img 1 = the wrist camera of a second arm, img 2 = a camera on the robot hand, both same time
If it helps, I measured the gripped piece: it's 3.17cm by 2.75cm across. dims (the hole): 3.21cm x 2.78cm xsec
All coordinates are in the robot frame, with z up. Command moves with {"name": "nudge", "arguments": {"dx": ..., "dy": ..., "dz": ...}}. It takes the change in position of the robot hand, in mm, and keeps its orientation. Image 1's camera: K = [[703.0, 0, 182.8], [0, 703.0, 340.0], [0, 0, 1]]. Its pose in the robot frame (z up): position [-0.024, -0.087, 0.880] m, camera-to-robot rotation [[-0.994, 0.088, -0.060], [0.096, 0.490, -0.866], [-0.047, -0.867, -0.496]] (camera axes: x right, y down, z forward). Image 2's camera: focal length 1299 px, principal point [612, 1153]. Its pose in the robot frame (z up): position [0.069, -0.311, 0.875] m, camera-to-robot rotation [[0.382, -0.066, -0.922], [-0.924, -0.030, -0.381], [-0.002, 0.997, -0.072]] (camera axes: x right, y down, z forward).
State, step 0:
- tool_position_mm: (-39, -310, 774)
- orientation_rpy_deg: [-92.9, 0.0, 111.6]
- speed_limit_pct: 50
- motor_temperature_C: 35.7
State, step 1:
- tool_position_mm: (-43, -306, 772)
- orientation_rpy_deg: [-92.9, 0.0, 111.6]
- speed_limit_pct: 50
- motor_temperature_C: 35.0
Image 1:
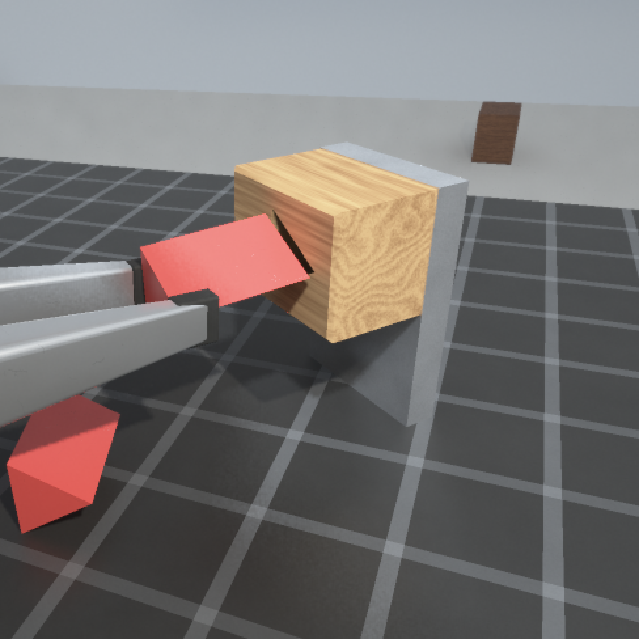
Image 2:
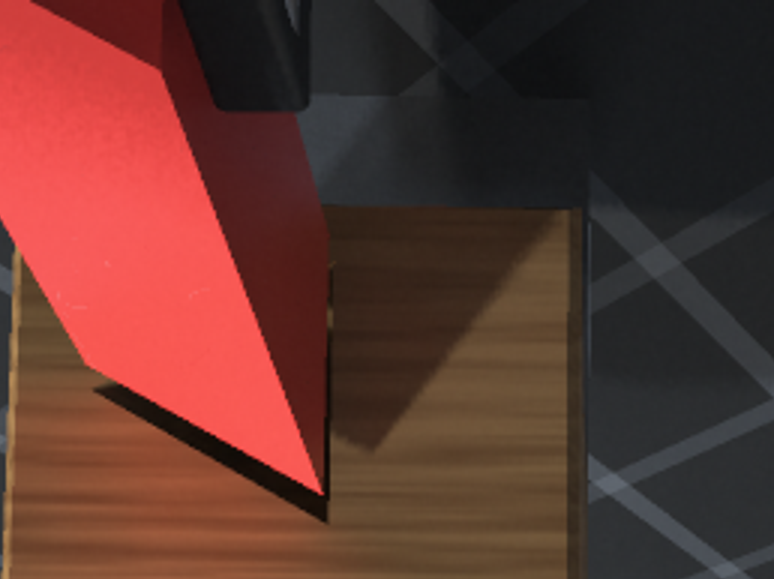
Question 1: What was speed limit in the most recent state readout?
50%
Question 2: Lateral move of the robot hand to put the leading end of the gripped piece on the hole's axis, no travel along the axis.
{"name": "nudge", "arguments": {"dx": 0, "dy": 0, "dz": 2}}
